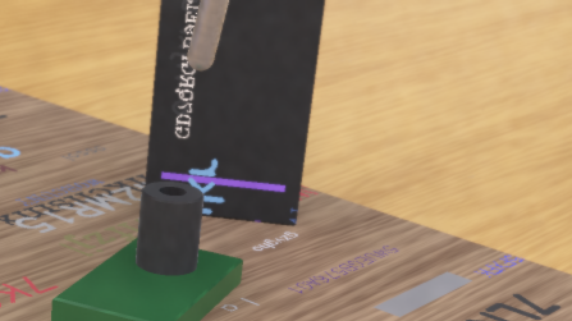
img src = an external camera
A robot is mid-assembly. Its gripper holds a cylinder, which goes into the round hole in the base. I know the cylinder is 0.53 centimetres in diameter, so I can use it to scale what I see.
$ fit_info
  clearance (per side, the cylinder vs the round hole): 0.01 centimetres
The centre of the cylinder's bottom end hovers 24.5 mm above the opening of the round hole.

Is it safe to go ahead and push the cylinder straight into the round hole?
No. Tilt the cylinder's top 8 deg left and 6 deg farther from the camera, pivoting on its tip. Shift the cylinder 2.6 mm left and 3.1 mm closer to the camera. Then push it straight in.
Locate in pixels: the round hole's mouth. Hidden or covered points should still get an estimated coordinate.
(173, 191)
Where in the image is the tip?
(197, 69)
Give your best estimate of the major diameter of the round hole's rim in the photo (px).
27 px
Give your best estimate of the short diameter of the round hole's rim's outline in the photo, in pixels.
9 px
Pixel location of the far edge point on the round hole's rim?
(173, 186)
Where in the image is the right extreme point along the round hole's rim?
(186, 192)
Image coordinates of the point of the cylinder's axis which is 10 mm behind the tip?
(209, 21)
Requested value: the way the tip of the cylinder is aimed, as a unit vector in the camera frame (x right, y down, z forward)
[-0.23, 0.83, 0.51]
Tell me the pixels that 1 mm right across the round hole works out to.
5.0
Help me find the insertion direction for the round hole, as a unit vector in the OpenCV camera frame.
[-0.09, 0.90, 0.42]
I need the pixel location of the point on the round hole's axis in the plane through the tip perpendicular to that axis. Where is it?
(184, 72)
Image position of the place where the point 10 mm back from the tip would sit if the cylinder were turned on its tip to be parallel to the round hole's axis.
(202, 18)
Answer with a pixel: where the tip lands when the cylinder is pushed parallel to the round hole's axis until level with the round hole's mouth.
(186, 187)
